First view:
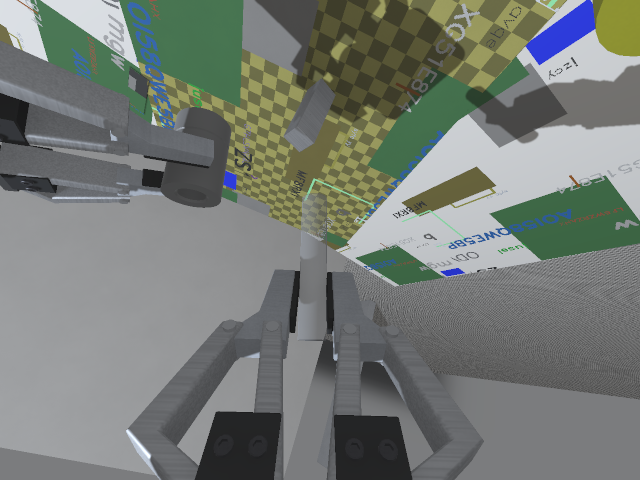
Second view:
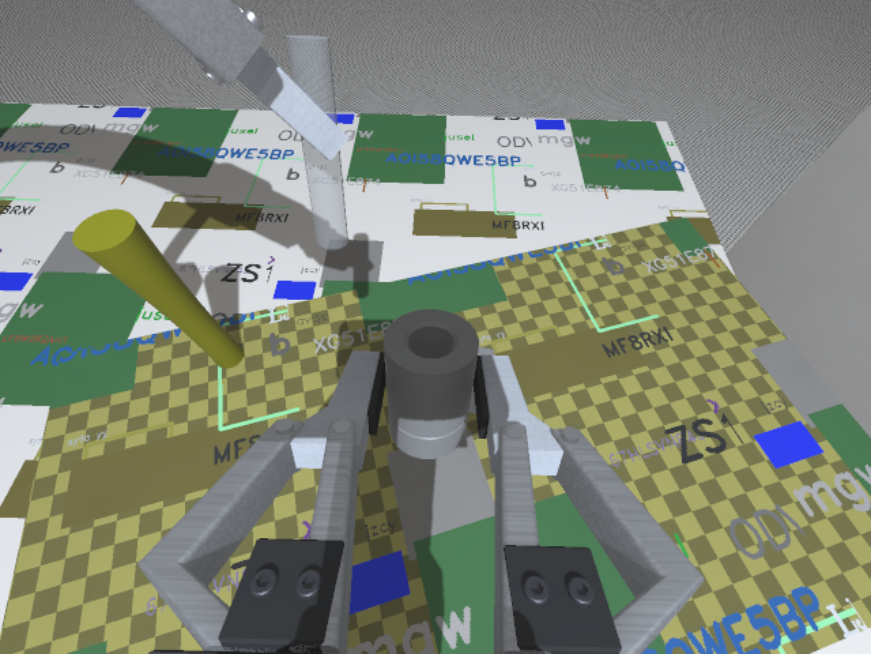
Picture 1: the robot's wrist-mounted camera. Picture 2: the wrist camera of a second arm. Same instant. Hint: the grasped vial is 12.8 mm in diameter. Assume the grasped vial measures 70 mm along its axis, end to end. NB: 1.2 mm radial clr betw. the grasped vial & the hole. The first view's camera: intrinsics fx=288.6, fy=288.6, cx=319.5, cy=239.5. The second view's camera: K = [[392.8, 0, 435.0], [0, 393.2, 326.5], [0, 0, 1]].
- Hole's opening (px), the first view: [191, 196]
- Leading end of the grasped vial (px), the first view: [314, 197]
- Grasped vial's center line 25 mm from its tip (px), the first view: [313, 244]
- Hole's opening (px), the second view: [431, 339]
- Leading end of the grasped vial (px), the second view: [332, 243]
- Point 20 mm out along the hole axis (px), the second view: [433, 287]
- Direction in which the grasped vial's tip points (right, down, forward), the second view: [-0.05, 0.77, 0.63]
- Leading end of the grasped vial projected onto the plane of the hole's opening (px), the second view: [333, 249]
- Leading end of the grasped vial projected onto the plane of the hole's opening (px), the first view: [314, 193]
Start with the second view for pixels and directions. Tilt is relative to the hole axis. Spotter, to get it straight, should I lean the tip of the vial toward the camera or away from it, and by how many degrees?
Away from the camera, 2°
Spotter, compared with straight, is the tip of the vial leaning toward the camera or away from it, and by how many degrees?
Toward the camera, 2°
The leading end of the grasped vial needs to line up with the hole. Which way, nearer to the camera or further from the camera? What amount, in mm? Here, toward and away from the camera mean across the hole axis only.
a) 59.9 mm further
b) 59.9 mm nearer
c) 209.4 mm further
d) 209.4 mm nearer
b
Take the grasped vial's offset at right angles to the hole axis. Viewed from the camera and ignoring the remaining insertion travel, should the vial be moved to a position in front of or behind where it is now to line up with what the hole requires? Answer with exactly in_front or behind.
in_front
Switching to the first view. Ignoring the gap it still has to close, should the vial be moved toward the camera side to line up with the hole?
No
